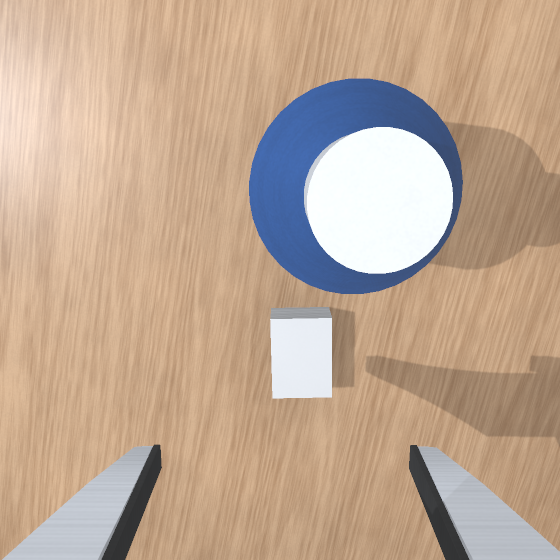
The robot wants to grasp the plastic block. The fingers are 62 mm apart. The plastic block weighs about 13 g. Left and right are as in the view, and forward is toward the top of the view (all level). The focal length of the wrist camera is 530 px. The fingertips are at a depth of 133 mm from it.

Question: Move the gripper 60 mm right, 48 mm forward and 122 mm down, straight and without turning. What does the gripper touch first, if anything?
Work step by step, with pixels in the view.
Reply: Path of the gripper's tip: [285, 455] to [417, 213]
Height above the table: 103 mm to -19 mm
After 97 mm, a finger hits the bottle at [314, 286].
Answer: The bottle
